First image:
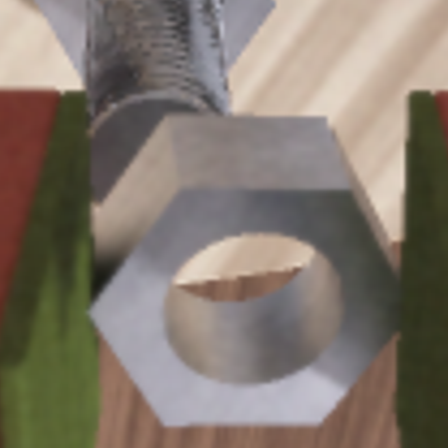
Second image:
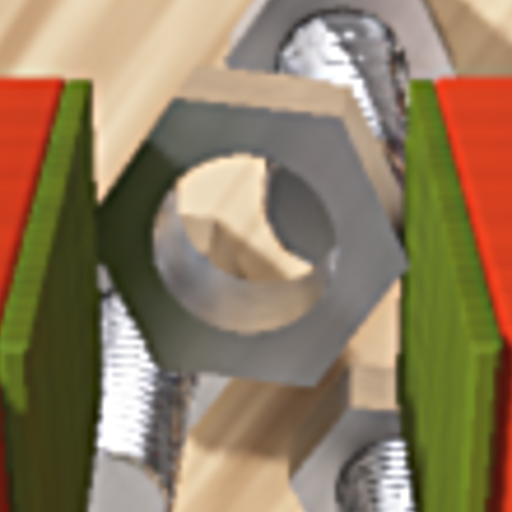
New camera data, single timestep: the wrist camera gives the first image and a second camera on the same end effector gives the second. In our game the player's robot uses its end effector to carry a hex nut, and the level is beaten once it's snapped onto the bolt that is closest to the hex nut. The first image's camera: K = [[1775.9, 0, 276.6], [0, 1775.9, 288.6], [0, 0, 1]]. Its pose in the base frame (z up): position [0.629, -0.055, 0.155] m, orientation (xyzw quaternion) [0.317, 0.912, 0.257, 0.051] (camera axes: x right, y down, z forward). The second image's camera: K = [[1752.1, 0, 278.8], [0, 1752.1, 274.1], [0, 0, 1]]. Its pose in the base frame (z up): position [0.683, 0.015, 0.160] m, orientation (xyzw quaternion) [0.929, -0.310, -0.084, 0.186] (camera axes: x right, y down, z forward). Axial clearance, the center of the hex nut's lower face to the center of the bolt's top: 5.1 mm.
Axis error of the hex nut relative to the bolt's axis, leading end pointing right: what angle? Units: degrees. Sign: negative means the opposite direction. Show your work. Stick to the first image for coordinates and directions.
Leading end at [235, 230]
10 mm back along its center line: [257, 327]
If it were straight, that would be at [244, 316]
The difference has a component of 11.9 px right
At about 18.14 px/mm, that's 11.9 / 18.14 = 0.7 mm
Its rear end leans asin(0.7 / 10) = 4° that way, so its leading end points left
So: -4
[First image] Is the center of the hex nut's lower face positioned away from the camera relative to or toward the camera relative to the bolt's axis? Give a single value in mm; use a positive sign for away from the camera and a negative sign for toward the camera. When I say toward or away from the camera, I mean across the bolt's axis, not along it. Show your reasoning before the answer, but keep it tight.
The first image: leading end at [235, 230], bolt at [158, 165]
The second image: leading end at [262, 202], bolt at [337, 202]
Let g be the gap along the axis, d the offset away from the first image's camera, and s the offset to the right in the first image
s ≈ 4.4 mm
In the first image it looks 4.0 mm out along the axis: 0.44 g + 0.9 d - 0.04 s = 4.0
In the second image it looks 0.1 mm out along the axis: 0.36 g - 0.93 d + 0.05 s = 0.1
Solving: g = 5.1 mm, d = 2.1 mm
So: 2.1
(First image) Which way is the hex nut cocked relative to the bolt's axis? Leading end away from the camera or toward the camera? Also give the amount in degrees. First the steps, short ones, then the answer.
Leading end at [235, 230]
10 mm back along its center line: [257, 327]
If it were straight, that would be at [244, 316]
The difference has a component of 11.8 px away from the camera
At about 15.51 px/mm, that's 11.8 / 15.51 = 0.8 mm
Its rear end leans asin(0.8 / 10) = 5° that way, so its leading end points toward the camera
So: Toward, 5 deg
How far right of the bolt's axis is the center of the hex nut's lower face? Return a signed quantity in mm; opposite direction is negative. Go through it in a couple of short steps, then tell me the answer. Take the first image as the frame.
Leading end at [235, 230], bolt at [158, 165]
Gap along the axis ≈ 5.1 mm
Pushed straight on, it lands at [231, 192]
Its miss has a component of 71.5 px right
Scale that way ≈ 16.14 px/mm
Offset = 71.5 / 16.14 = 4.4 mm
So: 4.4
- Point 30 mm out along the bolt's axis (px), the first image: [165, 446]
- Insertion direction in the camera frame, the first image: [-0.07, -0.50, 0.86]
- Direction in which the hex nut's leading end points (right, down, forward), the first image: [-0.14, -0.56, 0.82]
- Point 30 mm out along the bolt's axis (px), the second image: [331, 428]
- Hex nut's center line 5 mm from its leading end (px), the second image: [252, 227]
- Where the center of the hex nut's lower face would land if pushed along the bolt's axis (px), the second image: [266, 172]
